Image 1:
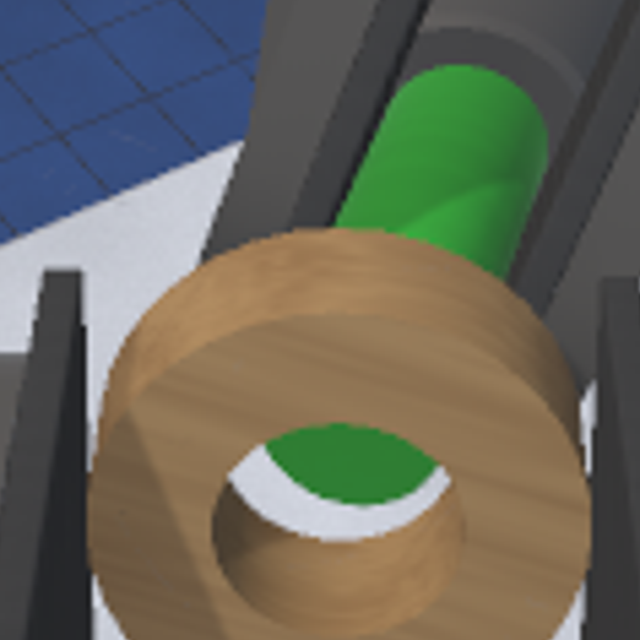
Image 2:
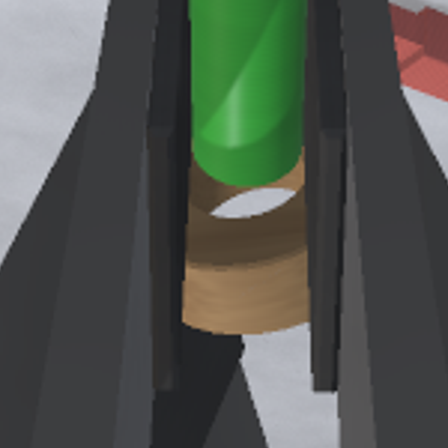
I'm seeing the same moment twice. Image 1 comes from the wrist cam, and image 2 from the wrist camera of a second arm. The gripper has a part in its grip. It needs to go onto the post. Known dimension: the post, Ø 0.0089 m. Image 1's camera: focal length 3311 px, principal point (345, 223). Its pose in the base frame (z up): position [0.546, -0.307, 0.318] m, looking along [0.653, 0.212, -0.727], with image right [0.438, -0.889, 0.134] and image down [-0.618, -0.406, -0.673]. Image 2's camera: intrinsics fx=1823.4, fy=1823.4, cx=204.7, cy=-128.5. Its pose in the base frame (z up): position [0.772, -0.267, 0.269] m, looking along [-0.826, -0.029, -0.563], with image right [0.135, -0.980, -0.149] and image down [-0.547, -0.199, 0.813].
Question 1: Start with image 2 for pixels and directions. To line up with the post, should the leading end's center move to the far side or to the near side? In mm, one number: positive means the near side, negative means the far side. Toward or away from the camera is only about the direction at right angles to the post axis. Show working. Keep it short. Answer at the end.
Image 2: leading end at (245, 169), post at (247, 145)
Image 1: leading end at (340, 437), post at (350, 422)
Let g be the gap along the axis, d the offset away from image 2's camera, and s the offset to the right in image 2
s ≈ -0.2 mm
In image 2 it looks 1.9 mm out along the axis: 0.69 g - 0.73 d = 1.9
In image 1 it looks 0.8 mm out along the axis: 0.55 g + 0.83 d + 0.01 s = 0.8
Solving: g = 2.2 mm, d = -0.5 mm
Final answer: -0.5
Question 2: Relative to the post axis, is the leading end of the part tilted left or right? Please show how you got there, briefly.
Leading end at (245, 169)
10 mm back along its center line: (267, 254)
If it were straight, that would be at (244, 250)
The difference has a component of 22.8 px right
At about 11.84 px/mm, that's 22.8 / 11.84 = 1.9 mm
Its tail end leans asin(1.9 / 10) = 11° that way, so its leading end points left
Final answer: Left
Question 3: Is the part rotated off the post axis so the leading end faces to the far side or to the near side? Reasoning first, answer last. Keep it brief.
Leading end at (245, 169)
10 mm back along its center line: (267, 254)
If it were straight, that would be at (244, 250)
The difference has a component of 6.1 px to the near side
At about 9.25 px/mm, that's 6.1 / 9.25 = 0.7 mm
Its tail end leans asin(0.7 / 10) = 4° that way, so its leading end points to the far side
Final answer: Far side
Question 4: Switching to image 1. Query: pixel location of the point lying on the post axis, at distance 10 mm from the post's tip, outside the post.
(301, 542)
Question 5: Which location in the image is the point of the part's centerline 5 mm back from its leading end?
(339, 499)
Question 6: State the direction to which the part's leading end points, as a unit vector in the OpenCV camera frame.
[0.01, -0.47, 0.88]
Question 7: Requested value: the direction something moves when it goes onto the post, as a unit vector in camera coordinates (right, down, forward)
[0.21, -0.46, 0.86]
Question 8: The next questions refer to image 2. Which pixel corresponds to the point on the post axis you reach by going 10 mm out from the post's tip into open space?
(246, 227)
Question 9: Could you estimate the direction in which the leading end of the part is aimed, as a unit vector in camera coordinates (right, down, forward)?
[-0.20, -0.81, -0.55]
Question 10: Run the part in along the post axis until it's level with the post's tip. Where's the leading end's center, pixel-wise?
(245, 150)
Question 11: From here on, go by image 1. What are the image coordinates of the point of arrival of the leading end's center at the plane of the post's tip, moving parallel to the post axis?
(350, 412)
